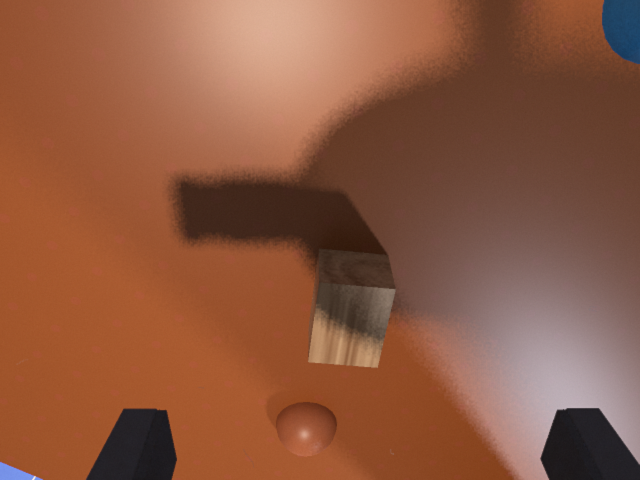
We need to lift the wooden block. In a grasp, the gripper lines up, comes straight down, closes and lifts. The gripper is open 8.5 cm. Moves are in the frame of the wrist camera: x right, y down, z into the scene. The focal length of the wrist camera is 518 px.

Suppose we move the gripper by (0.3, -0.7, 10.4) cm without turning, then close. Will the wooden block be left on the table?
No

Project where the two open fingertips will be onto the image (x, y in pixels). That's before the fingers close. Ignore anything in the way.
(247, 326) and (446, 326)

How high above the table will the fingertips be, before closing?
1.5 cm

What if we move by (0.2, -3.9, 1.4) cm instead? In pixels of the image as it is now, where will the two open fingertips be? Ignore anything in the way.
(198, 261) and (532, 261)
